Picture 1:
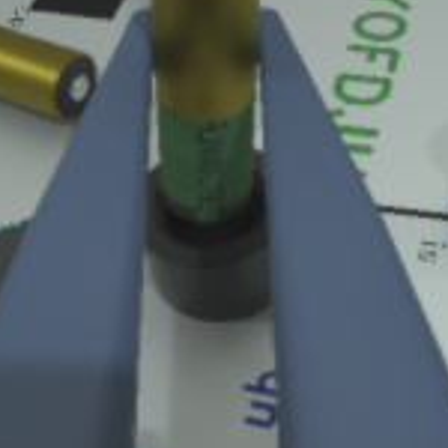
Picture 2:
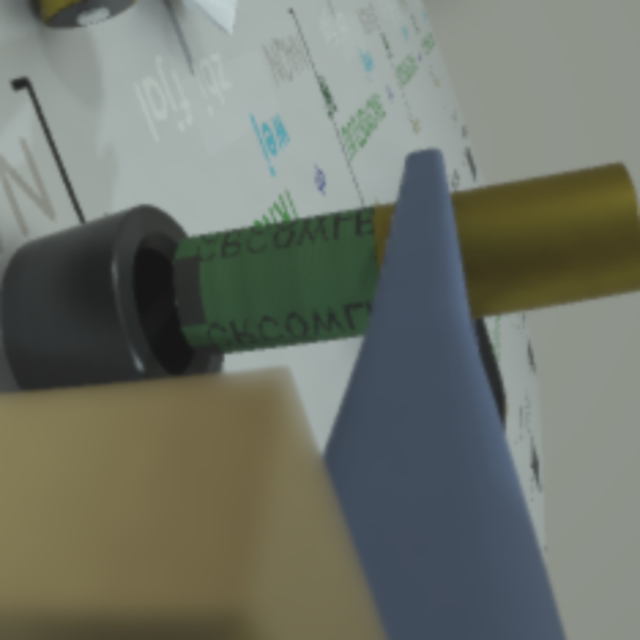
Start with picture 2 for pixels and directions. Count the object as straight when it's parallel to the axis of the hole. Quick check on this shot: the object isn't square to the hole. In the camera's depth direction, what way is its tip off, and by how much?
Toward the camera, 4.9°
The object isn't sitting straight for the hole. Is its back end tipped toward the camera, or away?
Away
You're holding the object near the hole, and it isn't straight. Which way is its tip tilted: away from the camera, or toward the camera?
toward
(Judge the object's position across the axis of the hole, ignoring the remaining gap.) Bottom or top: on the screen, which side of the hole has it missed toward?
top
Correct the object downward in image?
Yes
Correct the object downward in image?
Yes
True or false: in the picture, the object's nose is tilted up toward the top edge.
True
